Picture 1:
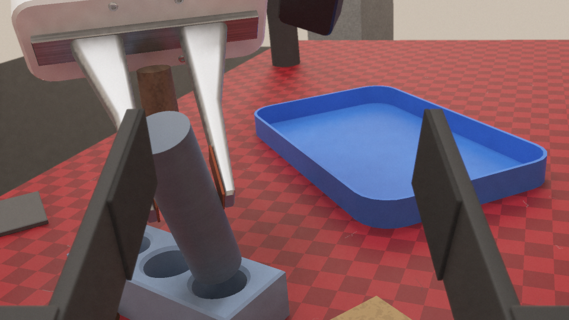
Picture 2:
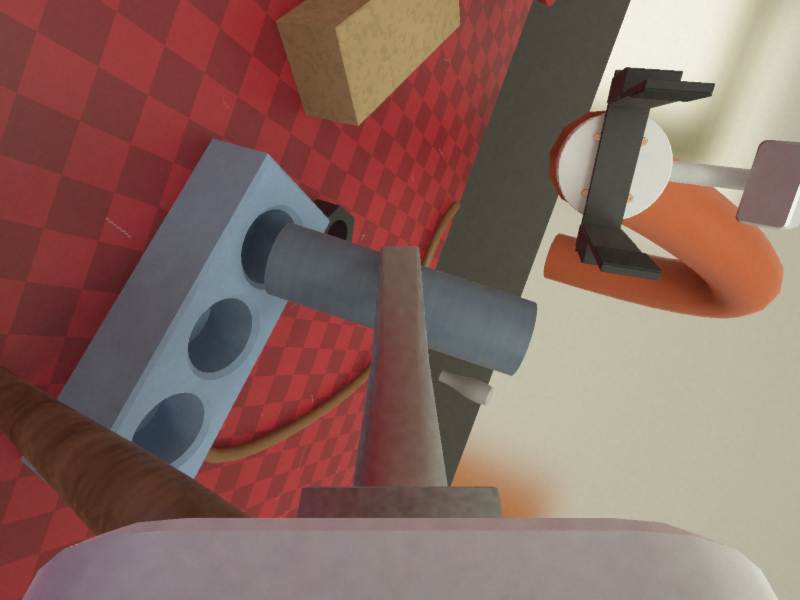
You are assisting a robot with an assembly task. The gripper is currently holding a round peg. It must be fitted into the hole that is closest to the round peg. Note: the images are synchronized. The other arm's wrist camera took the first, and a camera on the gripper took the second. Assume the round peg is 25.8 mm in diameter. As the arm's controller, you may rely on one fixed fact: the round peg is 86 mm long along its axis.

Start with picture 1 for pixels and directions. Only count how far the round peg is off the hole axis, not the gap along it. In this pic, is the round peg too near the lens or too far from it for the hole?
Too far

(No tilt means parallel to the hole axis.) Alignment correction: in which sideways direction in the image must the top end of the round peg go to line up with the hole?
Right

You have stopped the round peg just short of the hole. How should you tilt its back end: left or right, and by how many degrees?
Right, 10°

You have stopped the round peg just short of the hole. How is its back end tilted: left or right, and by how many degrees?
Left, 10°

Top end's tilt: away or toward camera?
toward

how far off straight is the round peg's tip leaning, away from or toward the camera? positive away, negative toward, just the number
+19°
